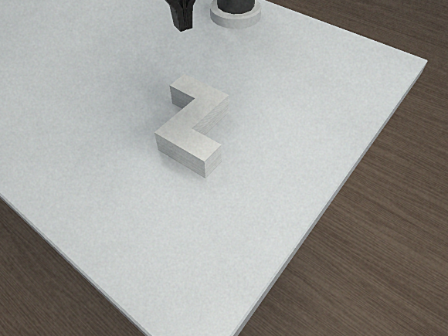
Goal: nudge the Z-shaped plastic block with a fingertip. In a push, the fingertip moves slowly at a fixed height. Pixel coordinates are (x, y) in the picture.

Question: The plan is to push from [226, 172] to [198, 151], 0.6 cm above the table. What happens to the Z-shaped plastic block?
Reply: It slides, and turns clockwise by about 15° (seen from above).
